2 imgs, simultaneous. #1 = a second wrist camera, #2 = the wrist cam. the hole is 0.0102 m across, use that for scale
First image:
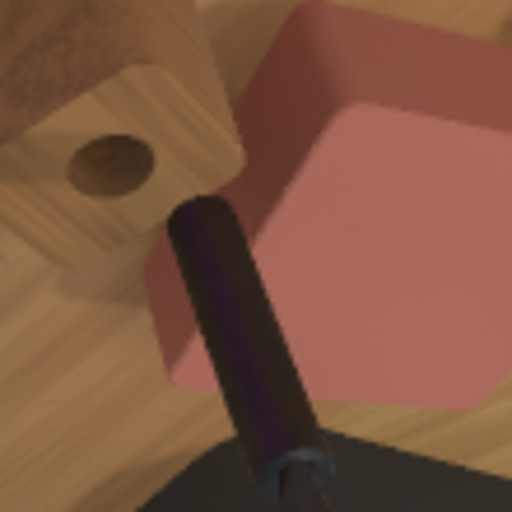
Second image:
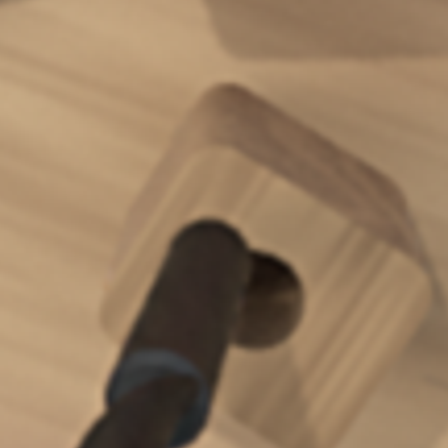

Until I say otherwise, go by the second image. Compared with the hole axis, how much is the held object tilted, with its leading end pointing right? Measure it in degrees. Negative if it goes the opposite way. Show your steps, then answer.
Leading end at [210, 256]
30 mm back along its center line: [167, 373]
If it were straight, that would be at [196, 374]
The difference has a component of 29.2 px left
At about 13.32 px/mm, that's 29.2 / 13.32 = 2.2 mm
Its rear end leans asin(2.2 / 30) = 4° that way, so its leading end points right
Final answer: 4
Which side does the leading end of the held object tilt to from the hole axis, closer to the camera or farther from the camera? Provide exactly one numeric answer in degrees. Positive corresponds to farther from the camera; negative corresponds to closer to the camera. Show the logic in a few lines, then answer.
If it were straight, the held object would be seen about 17° from end-on
It's seen about 18° from end-on
Its rear end leans 18 - 17 = 1° farther from the camera, so its leading end points closer to the camera
Final answer: -1
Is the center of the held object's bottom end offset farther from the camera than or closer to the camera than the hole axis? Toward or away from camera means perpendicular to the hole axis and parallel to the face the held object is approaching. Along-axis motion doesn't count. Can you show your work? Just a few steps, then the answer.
The second image: leading end at [210, 256], hole at [253, 300]
The first image: leading end at [199, 216], hole at [111, 167]
Let g be the gap along the axis, d the offset away from the second image's camera, and s the offset to the right in the second image
s ≈ -4.4 mm
In the second image it looks -3.7 mm out along the axis: 0.31 g + 0.95 d + 0.04 s = -3.7
In the first image it looks 7.4 mm out along the axis: 0.72 g - 0.42 d + 0.55 s = 7.4
Solving: g = 9.6 mm, d = -6.9 mm
Final answer: closer
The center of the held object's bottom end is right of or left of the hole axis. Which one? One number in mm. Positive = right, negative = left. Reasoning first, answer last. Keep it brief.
Leading end at [210, 256], hole at [253, 300]
Gap along the axis ≈ 9.7 mm
Pushed straight in, it lands at [214, 227]
Its miss has a component of 44.5 px left
Scale that way ≈ 10.22 px/mm
Offset = 44.5 / 10.22 = 4.4 mm
Final answer: -4.4
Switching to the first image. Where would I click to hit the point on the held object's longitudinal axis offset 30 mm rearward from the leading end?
[277, 428]
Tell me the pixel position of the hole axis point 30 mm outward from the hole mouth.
[163, 379]
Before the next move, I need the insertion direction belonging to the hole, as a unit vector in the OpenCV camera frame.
[-0.31, -0.70, 0.64]
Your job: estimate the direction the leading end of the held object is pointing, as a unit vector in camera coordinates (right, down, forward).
[-0.35, -0.65, 0.68]
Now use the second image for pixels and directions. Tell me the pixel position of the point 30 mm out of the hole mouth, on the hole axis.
[249, 419]
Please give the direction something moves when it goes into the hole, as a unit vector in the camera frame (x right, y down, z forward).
[0.11, -0.08, 0.99]
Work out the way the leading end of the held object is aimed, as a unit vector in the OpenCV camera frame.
[0.19, -0.08, 0.98]
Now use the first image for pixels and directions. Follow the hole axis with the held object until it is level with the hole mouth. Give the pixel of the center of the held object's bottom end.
[181, 154]
